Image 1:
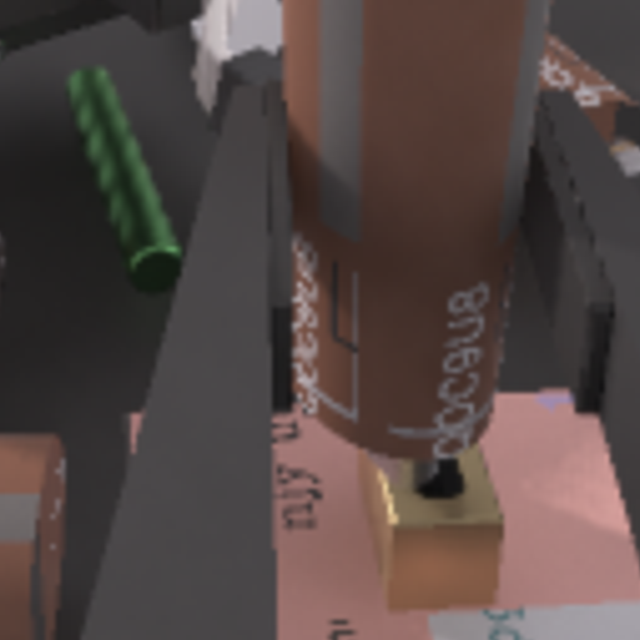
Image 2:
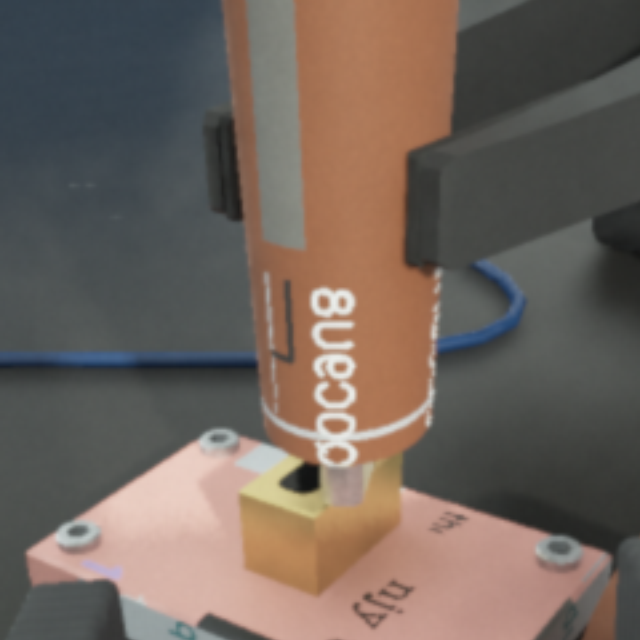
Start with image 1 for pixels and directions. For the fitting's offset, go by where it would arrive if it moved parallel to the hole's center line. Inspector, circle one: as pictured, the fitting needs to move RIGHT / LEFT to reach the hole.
Right
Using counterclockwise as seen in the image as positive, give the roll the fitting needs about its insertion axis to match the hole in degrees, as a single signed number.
-24.0
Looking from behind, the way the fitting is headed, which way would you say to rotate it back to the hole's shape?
Clockwise.
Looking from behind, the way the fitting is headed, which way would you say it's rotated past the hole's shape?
Counterclockwise.
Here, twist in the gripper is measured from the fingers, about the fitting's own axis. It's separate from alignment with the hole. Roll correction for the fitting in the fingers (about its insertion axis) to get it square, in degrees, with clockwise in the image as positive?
29.2°
